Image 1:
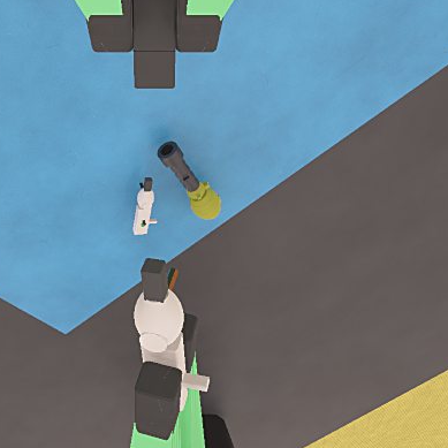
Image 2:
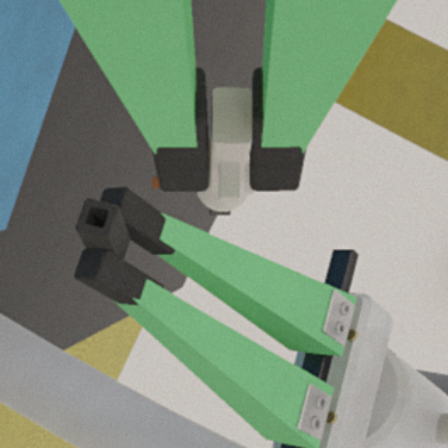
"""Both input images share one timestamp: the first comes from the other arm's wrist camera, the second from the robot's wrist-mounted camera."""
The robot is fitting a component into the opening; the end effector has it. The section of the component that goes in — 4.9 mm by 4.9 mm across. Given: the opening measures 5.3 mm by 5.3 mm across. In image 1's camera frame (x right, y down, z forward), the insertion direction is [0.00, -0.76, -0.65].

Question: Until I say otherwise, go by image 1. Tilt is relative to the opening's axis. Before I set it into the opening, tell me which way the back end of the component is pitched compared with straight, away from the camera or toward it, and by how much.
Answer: Toward the camera by 5°
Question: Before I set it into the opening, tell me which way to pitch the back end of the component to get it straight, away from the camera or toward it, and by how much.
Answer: Away from the camera by 5°
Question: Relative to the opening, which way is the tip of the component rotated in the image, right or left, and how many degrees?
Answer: Left, 5 degrees
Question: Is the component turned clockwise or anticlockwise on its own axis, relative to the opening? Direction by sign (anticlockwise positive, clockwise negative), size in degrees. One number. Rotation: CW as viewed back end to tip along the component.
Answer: 16
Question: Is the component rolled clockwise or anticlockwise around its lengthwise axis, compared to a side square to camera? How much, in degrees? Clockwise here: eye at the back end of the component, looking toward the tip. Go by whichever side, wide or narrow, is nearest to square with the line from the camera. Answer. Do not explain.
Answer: 21° anticlockwise
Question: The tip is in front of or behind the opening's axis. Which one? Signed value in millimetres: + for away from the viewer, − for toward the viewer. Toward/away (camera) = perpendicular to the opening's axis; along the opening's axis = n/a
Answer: -34.1
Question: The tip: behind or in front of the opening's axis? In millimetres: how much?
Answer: 34.1 mm in front
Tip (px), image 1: [152, 265]
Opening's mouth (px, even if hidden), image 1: [154, 79]
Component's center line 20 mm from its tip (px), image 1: [160, 325]
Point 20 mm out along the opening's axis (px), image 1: [154, 145]
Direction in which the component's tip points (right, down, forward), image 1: [-0.09, -0.81, -0.59]
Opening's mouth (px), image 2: [97, 217]
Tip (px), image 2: [220, 205]
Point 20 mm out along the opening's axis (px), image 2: [82, 184]
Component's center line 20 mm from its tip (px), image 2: [224, 175]
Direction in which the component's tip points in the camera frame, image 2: [-0.06, 0.14, 0.99]
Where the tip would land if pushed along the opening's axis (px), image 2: [221, 249]
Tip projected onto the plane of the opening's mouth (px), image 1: [152, 169]
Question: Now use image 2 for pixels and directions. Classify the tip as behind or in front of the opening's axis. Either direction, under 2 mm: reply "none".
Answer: In front
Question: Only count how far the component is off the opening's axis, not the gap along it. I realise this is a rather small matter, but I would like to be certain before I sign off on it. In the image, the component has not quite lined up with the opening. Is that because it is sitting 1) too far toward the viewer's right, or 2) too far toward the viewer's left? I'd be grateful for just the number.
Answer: 1
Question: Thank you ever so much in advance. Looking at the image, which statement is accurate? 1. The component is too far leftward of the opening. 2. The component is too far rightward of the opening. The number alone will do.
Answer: 2
